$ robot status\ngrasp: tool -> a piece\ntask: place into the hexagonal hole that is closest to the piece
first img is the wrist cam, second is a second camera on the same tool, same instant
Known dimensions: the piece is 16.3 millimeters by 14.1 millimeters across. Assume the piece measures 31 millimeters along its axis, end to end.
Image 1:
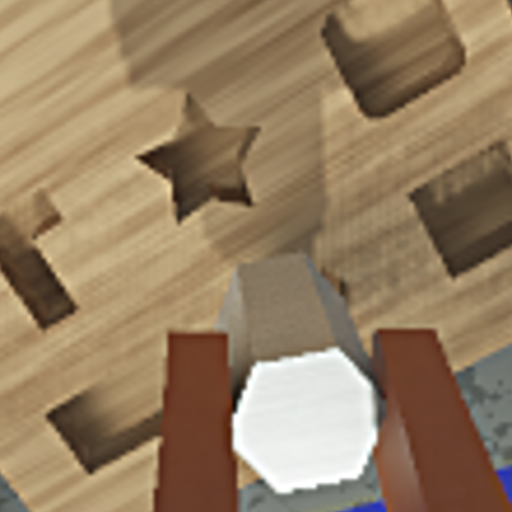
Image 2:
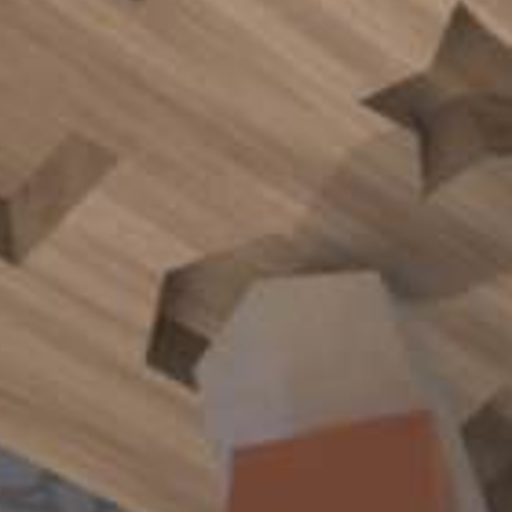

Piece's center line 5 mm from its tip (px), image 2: (326, 405)
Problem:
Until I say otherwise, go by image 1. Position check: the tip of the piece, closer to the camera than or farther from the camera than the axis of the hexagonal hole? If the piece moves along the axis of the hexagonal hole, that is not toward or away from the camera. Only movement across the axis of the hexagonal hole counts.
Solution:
Closer
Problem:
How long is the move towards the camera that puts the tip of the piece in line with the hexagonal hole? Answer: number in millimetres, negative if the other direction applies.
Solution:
-4.4
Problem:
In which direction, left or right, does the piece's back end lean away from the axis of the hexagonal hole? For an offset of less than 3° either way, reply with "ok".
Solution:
ok
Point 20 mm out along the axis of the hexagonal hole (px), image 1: (311, 375)
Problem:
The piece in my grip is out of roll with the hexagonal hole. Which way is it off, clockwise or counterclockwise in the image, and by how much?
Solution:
Clockwise, by 19°.
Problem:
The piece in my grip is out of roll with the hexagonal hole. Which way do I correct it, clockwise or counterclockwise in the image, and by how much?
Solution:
Counterclockwise, by 19°.
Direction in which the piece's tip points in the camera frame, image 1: [-0.02, -0.44, 0.90]
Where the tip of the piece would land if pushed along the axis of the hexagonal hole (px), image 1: (272, 288)
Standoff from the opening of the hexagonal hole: 9.0 mm
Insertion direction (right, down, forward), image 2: [-0.20, -0.56, 0.80]
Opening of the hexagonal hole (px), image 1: (293, 315)
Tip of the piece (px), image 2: (312, 357)
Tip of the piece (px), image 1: (279, 312)
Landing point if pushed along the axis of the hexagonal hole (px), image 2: (290, 277)
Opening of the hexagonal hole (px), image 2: (252, 324)
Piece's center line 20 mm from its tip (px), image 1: (295, 376)
